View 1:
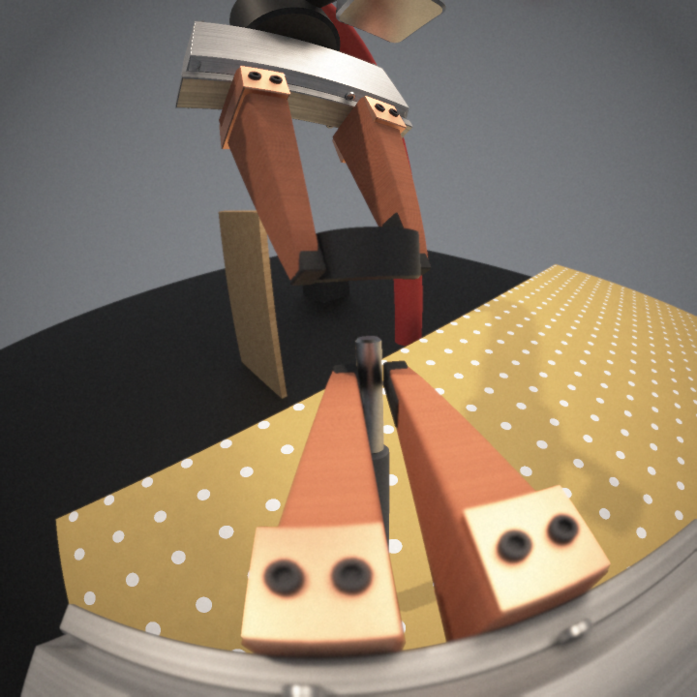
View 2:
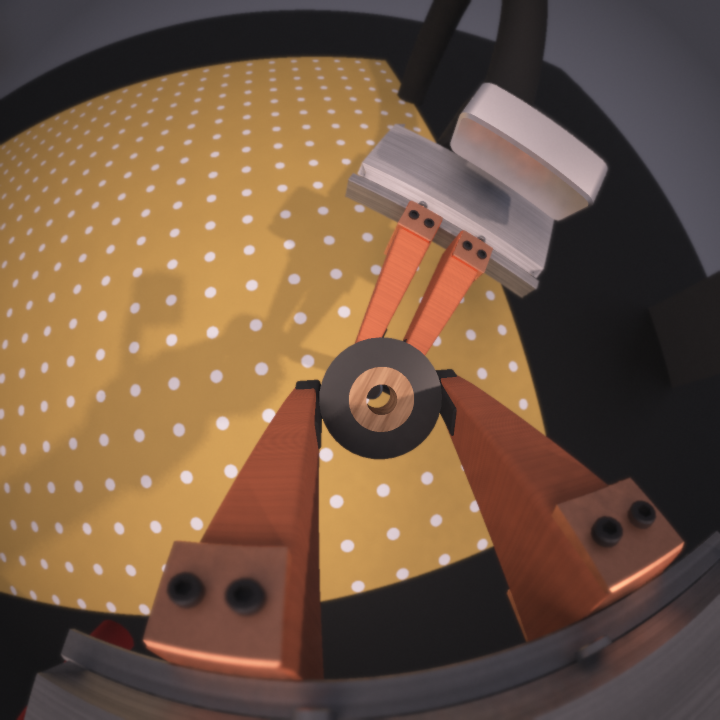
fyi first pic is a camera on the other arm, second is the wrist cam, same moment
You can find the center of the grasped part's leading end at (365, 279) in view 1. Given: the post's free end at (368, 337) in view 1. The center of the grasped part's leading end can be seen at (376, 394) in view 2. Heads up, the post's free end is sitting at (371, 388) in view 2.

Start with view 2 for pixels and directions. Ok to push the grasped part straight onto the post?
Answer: Yes. It's lined up and straight, so guide it straight on.

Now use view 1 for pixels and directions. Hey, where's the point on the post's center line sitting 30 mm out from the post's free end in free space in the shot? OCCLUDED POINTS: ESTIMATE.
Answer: (363, 245)

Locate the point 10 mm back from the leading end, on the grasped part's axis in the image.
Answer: (363, 249)

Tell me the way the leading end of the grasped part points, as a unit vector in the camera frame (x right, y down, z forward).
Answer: [0.05, 0.98, 0.21]

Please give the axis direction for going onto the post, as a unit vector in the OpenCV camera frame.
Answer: [0.05, 0.98, 0.21]

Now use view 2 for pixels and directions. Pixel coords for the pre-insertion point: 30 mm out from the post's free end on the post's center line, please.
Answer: (380, 398)

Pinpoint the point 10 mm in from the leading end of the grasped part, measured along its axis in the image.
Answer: (380, 397)

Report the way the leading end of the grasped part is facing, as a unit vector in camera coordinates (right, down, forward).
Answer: [-0.07, 0.00, 1.00]

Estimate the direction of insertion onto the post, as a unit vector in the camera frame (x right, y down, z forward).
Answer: [-0.07, 0.00, 1.00]

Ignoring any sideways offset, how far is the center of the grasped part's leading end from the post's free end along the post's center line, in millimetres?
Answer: 18.9 mm

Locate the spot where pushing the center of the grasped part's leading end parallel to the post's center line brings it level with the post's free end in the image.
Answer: (371, 388)

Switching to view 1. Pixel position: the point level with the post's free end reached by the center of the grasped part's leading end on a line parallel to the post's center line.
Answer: (368, 337)
